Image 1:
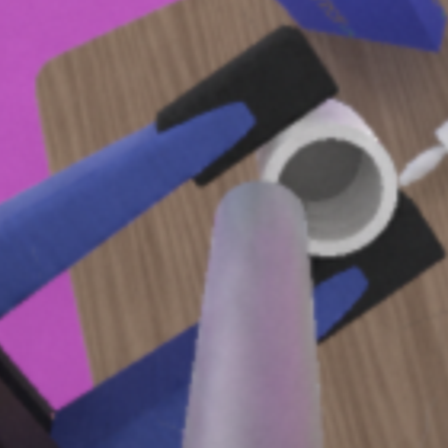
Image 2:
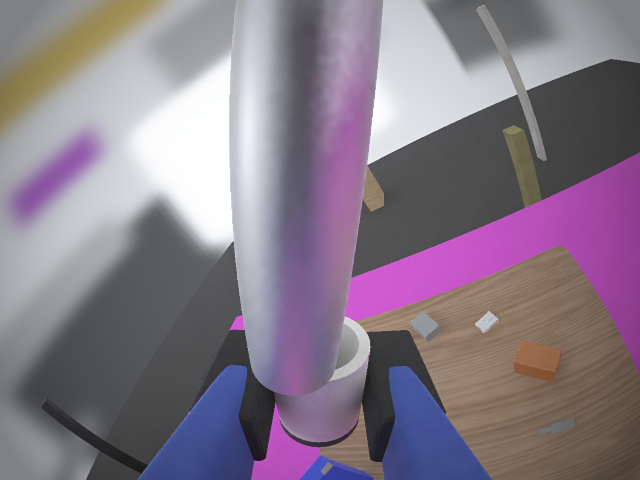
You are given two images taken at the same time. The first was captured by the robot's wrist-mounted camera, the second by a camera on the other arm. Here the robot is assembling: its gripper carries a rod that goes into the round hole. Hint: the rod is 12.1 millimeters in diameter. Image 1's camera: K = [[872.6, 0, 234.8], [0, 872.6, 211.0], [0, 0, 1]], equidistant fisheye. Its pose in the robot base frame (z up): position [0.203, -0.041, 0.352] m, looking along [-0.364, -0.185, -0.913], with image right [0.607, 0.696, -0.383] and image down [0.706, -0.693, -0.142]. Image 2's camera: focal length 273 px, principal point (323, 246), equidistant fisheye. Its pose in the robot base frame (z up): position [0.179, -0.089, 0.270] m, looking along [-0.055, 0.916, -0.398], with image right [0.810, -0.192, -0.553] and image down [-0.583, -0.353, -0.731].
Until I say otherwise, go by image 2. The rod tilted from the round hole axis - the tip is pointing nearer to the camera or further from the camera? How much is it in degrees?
Further, 7 deg
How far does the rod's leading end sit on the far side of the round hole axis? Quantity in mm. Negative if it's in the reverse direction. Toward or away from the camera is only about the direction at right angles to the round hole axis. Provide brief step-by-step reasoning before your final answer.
Image 2: tip at (293, 362), round hole at (317, 342)
Image 1: tip at (260, 220), round hole at (330, 191)
Let g be the gap along the axis, d the offset away from image 2's camera, and s the offset to the right in image 2
s ≈ -4.0 mm
In image 2 it looks -2.9 mm out along the axis: 0.74 g + 0.67 d + 0.04 s = -2.9
In image 1 it looks -10.0 mm across the axis (right is positive): 0.96 d + 0.28 s = -10.0
Solving: g = 4.7 mm, d = -9.2 mm
Final answer: -9.2
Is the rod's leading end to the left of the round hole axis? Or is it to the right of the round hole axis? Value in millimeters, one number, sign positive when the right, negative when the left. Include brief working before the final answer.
Tip at (293, 362), round hole at (317, 342)
Gap along the axis ≈ 4.6 mm
Pushed straight in, it lands at (295, 382)
Its miss has a component of 24.3 px to the left
Scale that way ≈ 6.03 px/mm
Offset = 24.3 / 6.03 = 4.0 mm
Final answer: -4.0
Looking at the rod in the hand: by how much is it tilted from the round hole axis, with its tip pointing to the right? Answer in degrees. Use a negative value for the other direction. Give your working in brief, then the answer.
Tip at (293, 362)
30 mm back along its center line: (299, 132)
If it were straight, that would be at (279, 131)
The difference has a component of 21.4 px to the right
At about 10.87 px/mm, that's 21.4 / 10.87 = 2.0 mm
Its back end leans asin(2.0 / 30) = 4° that way, so its tip points to the left
Final answer: -4
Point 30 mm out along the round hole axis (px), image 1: (362, 268)
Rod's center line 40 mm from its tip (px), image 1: (254, 402)
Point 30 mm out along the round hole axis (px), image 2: (315, 167)
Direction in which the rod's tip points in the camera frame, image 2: [-0.07, 0.88, 0.48]
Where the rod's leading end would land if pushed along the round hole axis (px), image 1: (259, 210)
